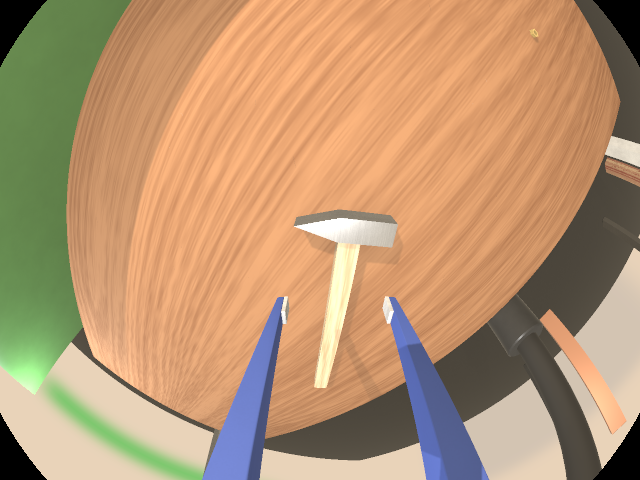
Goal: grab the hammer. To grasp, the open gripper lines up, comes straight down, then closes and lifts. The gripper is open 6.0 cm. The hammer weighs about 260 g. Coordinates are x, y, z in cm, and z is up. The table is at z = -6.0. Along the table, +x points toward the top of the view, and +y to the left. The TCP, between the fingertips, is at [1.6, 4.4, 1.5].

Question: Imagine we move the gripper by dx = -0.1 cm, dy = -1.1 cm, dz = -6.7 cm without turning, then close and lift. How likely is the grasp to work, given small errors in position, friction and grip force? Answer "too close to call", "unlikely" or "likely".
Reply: likely

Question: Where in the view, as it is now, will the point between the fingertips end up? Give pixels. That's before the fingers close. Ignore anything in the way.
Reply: [345, 252]
